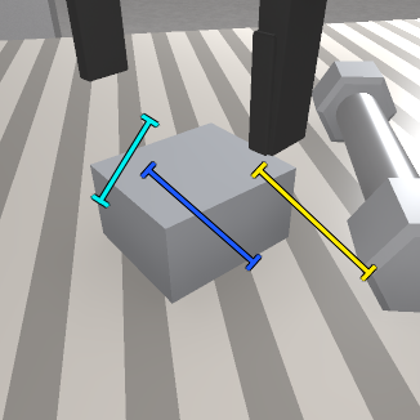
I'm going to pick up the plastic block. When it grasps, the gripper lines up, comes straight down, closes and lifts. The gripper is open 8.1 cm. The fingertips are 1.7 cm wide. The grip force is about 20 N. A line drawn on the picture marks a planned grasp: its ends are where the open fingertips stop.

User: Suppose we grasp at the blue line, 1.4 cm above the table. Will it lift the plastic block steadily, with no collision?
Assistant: Yes.
